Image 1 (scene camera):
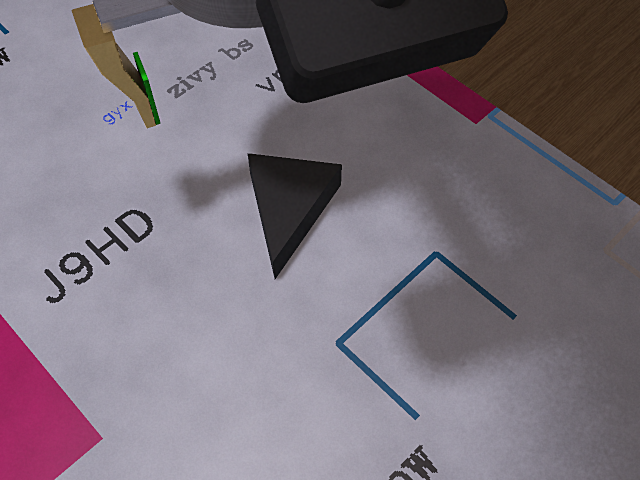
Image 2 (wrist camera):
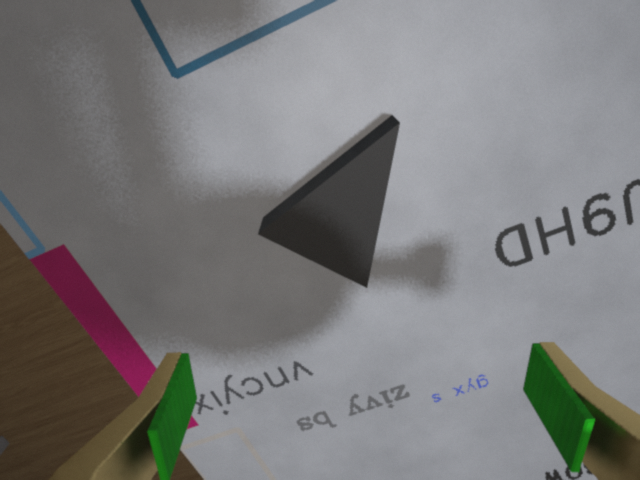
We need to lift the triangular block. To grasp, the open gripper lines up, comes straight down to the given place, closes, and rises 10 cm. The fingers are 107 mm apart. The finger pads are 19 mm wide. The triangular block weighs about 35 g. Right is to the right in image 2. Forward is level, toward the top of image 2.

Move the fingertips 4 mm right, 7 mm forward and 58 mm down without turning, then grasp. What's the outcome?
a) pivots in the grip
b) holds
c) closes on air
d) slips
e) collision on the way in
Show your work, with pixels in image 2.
Open fingertips: (235, 270) and (481, 263)
Their height above the table: 25 mm
Way in: clear.
Between the pads: nothing. They close 5 mm short of it.
Answer: c
